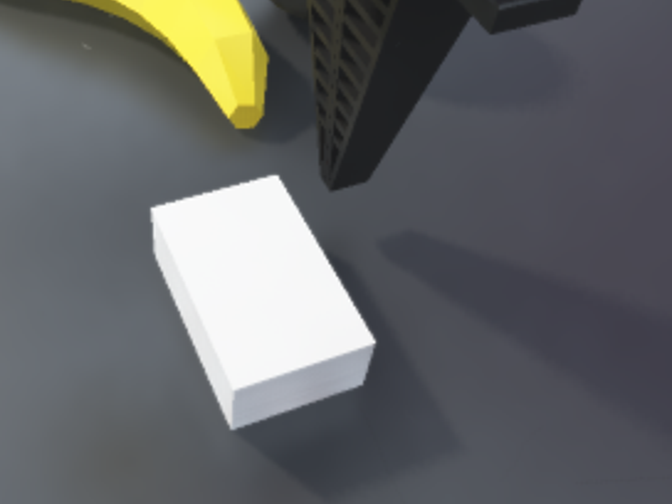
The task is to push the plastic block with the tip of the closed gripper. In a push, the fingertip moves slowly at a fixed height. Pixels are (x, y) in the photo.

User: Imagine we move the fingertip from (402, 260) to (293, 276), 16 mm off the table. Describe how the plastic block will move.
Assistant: It slides along with almost no turn.

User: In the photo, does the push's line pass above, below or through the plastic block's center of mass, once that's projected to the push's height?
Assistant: Through it

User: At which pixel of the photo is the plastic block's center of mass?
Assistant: (255, 295)
